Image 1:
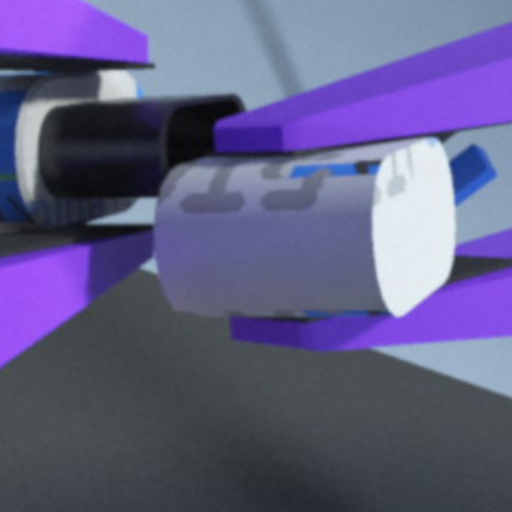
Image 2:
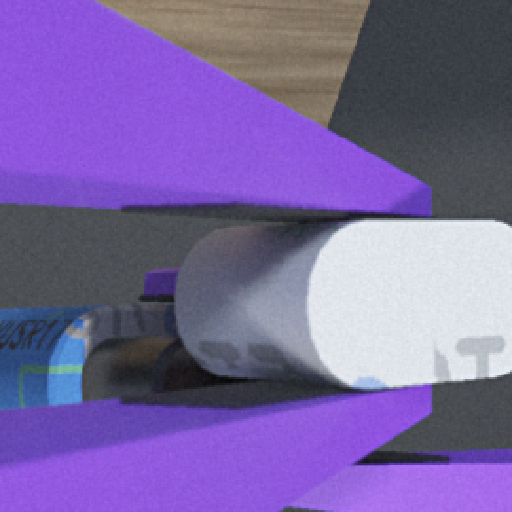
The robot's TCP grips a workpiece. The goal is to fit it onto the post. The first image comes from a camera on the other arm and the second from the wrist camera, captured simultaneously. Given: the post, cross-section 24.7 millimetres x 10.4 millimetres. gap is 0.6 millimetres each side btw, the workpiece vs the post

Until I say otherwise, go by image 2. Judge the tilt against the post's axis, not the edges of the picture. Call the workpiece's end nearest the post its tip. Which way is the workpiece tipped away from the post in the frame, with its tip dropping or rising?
rising
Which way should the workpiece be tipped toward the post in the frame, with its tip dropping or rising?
dropping
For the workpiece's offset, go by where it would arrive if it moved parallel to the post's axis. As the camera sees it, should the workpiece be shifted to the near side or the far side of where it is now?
the near side
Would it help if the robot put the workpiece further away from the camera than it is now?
No
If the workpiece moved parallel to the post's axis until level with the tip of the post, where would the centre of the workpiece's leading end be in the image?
(282, 299)
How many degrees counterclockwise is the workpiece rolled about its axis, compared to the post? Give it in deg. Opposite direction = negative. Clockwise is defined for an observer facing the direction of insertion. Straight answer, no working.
1
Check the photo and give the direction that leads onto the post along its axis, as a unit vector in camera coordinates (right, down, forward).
[-0.65, 0.05, 0.76]
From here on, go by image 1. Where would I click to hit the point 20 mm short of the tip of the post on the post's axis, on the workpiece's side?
(382, 139)
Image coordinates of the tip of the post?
(208, 143)
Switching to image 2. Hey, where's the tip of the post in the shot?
(251, 383)
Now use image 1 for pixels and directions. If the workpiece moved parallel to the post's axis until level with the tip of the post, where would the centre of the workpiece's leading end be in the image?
(197, 228)
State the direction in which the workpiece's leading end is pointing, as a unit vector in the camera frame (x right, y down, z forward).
[-0.91, 0.06, 0.42]
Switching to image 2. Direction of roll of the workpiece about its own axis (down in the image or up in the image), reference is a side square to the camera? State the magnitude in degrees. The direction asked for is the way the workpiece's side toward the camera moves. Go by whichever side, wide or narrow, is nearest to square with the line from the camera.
down, 3°
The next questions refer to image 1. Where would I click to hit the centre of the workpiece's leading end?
(213, 228)
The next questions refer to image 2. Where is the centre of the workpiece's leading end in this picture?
(293, 299)
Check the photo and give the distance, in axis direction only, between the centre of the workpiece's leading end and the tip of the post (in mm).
2 mm
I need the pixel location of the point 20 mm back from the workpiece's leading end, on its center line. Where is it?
(415, 301)
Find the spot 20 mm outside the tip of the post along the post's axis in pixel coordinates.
(370, 387)
